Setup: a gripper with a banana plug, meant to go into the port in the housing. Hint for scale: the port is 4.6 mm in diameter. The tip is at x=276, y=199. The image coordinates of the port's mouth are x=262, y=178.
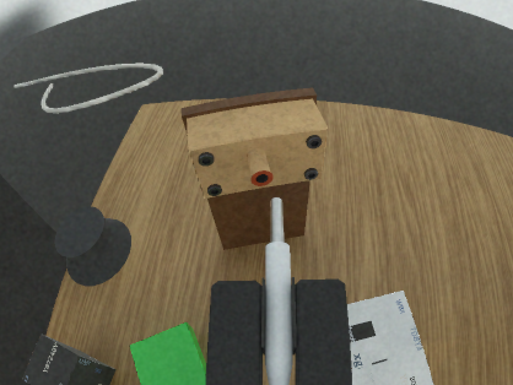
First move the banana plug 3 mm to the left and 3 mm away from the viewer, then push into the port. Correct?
No. Swing the banana plug's back end 10 deg to the right, pivoting on its tip. Then make that move, and push it straight in.
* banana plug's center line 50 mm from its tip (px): x=278, y=355
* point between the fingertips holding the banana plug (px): x=278, y=284
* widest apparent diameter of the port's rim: 13 px
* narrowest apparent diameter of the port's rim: 8 px
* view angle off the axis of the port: 48 deg
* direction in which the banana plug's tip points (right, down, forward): [0.02, -0.91, 0.42]
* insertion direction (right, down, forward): [-0.16, -0.89, 0.43]
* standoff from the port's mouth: 13 mm
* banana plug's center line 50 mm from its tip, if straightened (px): x=313, y=352
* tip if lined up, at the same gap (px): x=269, y=207
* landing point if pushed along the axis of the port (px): x=268, y=171
